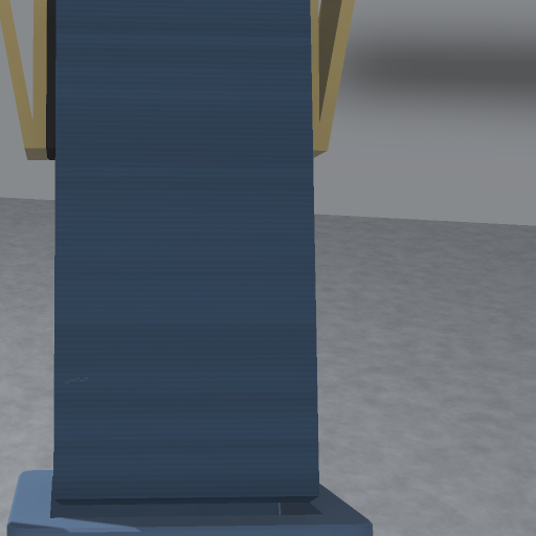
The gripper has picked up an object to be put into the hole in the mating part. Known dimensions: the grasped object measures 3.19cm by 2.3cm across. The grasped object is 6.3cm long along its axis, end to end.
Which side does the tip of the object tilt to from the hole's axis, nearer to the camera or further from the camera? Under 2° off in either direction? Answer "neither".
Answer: neither

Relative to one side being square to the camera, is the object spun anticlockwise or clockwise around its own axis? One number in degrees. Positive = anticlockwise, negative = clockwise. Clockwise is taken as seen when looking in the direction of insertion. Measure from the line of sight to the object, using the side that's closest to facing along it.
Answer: 7

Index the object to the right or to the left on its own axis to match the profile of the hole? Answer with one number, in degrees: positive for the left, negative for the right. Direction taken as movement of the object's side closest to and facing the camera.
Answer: 0
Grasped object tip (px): (175, 484)
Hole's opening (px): (175, 493)
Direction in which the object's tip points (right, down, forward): [0.00, 1.00, -0.08]
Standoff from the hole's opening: 1.1 mm
